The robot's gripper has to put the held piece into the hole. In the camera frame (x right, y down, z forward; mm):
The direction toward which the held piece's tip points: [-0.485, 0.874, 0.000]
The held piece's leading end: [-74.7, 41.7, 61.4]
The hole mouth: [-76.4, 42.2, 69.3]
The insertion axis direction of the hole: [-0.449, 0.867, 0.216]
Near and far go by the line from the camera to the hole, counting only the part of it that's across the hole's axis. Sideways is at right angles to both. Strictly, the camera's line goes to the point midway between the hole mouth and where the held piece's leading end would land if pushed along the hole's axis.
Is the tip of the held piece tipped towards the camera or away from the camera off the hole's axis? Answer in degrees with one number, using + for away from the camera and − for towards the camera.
-8
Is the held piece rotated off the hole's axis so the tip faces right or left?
Left
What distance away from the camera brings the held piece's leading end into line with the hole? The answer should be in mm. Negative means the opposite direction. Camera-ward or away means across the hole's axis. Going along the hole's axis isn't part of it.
6
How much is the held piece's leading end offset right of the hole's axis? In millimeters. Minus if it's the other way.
-4
